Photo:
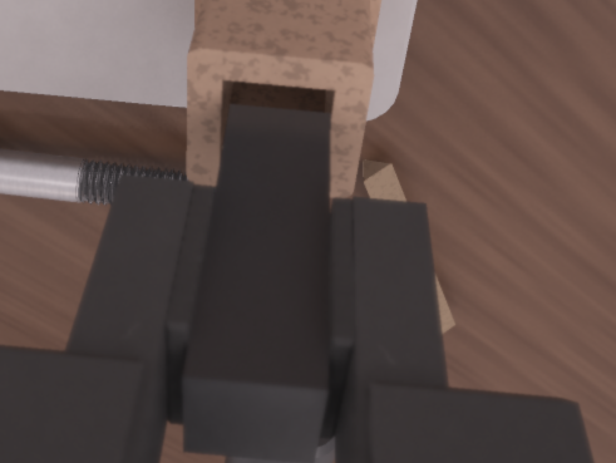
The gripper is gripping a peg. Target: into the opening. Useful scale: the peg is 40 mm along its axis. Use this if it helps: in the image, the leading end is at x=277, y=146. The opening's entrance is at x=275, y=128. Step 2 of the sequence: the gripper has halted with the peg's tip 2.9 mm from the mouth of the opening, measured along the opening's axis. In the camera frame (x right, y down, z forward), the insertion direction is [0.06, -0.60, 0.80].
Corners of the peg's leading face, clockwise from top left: x=230, y=104, x=331, y=113, x=320, y=185, x=226, y=177
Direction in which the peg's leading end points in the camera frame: [0.06, -0.60, 0.80]
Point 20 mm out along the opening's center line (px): x=264, y=238
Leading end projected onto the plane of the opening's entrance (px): x=278, y=132
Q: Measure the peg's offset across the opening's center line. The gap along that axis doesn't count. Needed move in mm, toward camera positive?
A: 0.7 mm
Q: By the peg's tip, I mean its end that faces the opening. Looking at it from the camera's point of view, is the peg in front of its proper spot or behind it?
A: behind
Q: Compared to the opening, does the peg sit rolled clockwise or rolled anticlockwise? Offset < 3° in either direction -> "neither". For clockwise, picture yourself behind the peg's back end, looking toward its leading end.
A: neither
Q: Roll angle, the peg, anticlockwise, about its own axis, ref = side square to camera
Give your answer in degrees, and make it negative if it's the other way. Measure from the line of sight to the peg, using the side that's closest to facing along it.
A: -0.1
